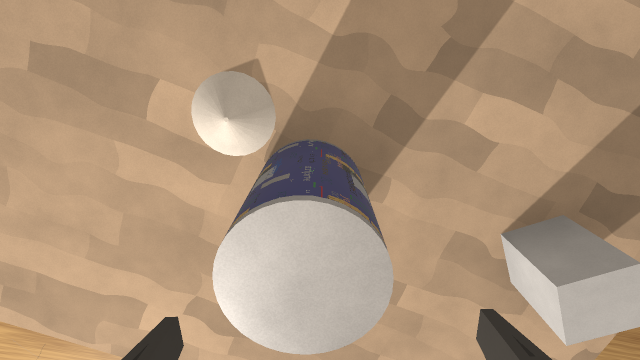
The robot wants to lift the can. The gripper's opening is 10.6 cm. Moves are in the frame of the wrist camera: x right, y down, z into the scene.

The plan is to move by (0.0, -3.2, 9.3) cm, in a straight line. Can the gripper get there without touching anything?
Yes

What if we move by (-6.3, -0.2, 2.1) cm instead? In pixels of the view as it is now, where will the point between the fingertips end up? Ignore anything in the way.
(176, 301)

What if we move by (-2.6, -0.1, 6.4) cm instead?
(278, 274)

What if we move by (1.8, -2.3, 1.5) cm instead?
(373, 254)

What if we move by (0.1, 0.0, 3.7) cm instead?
(329, 293)
